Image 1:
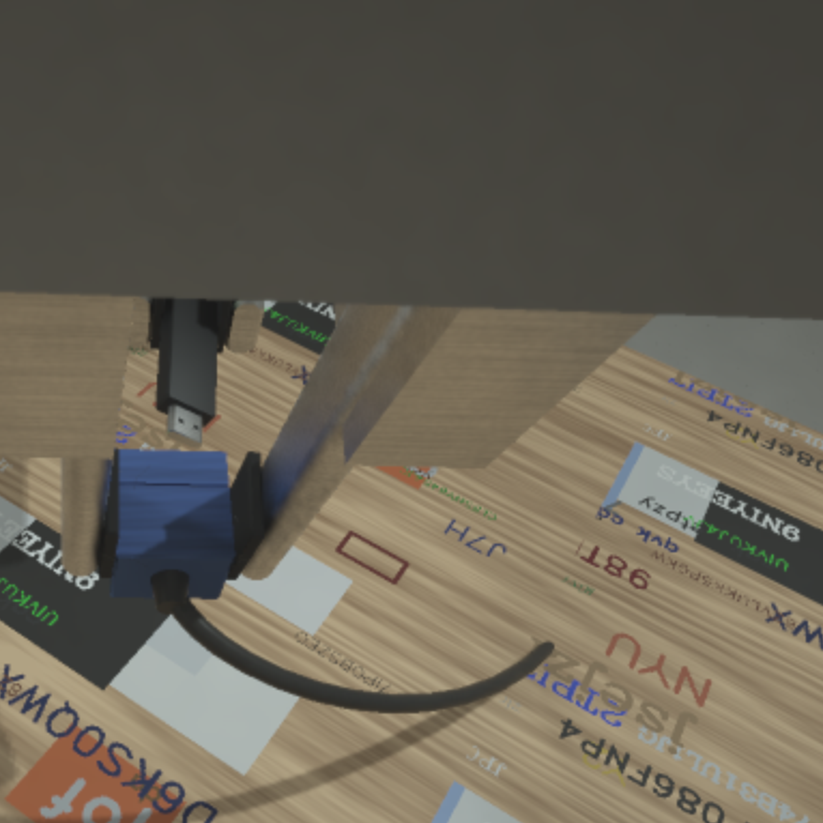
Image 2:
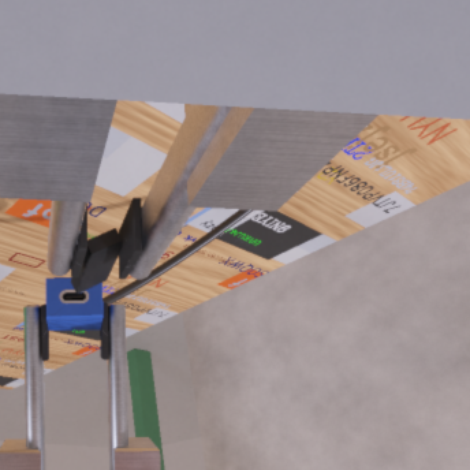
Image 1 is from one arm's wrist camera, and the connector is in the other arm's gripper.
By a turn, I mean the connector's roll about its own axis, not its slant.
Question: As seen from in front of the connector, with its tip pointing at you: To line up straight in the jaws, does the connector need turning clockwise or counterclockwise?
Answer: Counterclockwise
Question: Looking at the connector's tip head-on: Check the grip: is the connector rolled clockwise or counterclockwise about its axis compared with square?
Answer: Clockwise
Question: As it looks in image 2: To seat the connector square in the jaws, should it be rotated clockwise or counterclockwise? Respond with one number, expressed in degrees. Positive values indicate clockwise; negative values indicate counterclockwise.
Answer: 27.8
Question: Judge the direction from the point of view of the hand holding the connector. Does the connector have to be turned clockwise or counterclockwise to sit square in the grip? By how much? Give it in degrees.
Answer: Clockwise, 27.8°
